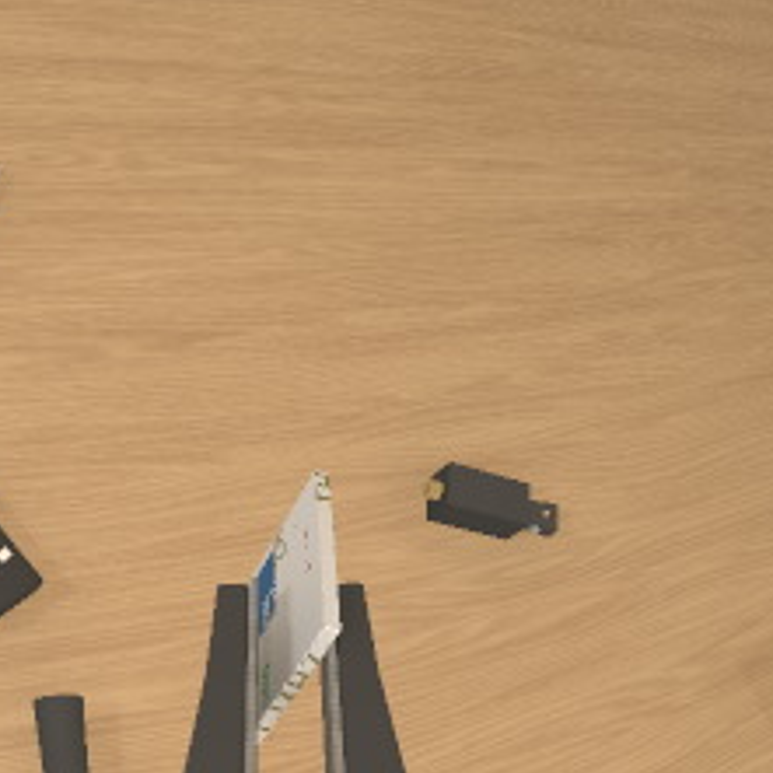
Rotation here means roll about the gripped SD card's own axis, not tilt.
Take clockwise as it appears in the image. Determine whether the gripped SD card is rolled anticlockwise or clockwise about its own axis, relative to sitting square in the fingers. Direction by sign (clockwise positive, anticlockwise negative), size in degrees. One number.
23.8
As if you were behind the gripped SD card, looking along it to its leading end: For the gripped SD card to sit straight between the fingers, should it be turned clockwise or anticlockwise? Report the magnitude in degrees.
23.8° anticlockwise
